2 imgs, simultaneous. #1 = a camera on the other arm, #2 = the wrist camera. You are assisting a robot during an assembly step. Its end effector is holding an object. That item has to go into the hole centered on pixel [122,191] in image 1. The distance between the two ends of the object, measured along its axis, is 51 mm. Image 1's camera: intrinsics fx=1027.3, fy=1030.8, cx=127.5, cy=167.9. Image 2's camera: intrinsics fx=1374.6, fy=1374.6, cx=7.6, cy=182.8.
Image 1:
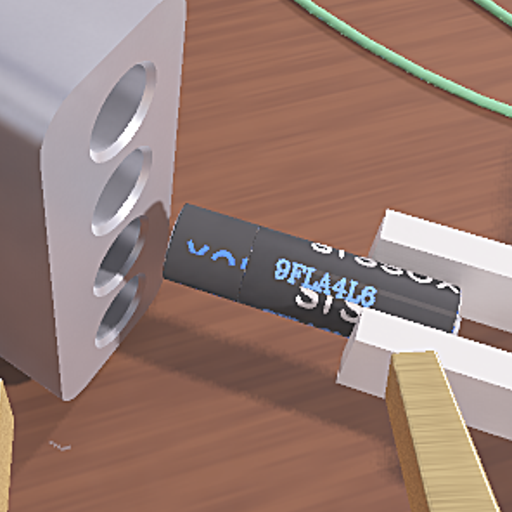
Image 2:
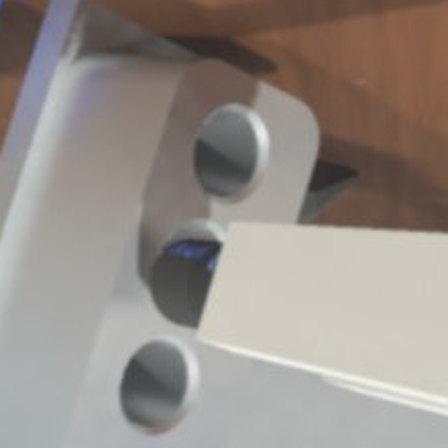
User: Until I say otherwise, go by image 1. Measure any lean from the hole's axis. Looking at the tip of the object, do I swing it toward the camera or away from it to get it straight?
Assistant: Away

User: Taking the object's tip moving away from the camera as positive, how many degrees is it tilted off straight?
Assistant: -9°

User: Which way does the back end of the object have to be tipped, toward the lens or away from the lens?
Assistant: Toward the lens

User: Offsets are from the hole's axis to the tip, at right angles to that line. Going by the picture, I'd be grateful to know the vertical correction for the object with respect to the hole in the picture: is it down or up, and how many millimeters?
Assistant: Up, 3 mm

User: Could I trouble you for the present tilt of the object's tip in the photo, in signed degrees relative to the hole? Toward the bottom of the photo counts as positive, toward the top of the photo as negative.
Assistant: +14°

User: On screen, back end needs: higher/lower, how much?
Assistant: Lower, 14°

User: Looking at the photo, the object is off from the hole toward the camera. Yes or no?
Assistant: No
